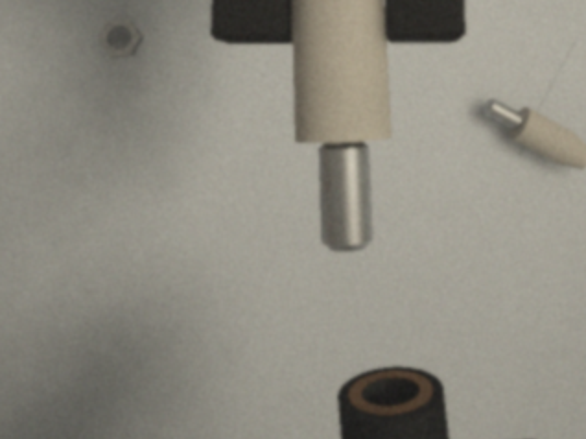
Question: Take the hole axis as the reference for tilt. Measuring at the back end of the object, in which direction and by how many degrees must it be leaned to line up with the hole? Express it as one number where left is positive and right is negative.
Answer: +2.8°
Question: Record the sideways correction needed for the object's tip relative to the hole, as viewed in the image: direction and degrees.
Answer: Right, 2.8°
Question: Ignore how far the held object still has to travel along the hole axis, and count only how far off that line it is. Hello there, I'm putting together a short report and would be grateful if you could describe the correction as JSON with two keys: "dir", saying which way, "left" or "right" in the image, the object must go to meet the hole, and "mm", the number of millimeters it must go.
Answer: {"dir": "right", "mm": 3.1}
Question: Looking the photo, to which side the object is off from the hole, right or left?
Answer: Left
